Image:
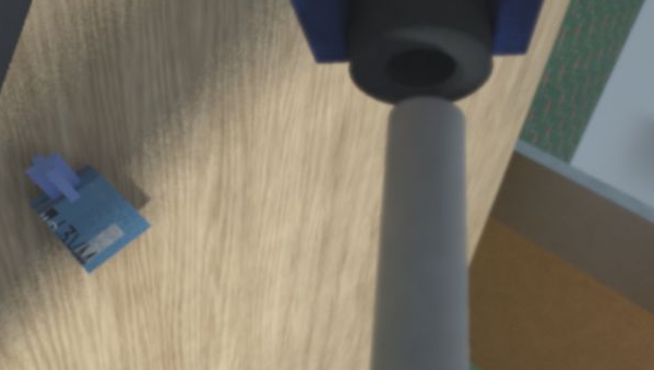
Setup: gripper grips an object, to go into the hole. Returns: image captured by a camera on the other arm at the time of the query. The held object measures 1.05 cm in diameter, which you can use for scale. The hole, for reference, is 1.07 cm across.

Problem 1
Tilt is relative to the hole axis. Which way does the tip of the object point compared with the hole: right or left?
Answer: Right
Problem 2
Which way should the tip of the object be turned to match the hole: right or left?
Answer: Left
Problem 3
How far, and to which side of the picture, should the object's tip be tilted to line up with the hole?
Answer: 3° to the left
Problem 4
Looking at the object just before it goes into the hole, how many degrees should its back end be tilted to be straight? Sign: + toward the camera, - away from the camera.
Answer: -8°
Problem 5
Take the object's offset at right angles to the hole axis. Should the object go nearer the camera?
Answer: No
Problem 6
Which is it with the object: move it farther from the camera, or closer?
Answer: Move it farther from the camera, 4 mm.
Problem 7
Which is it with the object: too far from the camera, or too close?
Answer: Too close to the camera, 4 mm.
